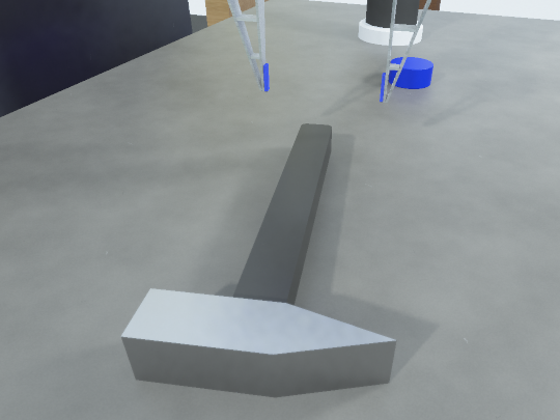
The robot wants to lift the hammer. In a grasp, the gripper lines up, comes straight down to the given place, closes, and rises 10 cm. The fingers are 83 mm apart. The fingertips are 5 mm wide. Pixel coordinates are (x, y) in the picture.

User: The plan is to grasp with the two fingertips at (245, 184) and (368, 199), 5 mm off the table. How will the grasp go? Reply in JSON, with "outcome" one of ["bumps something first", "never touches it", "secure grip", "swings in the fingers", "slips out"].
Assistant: {"outcome": "swings in the fingers"}
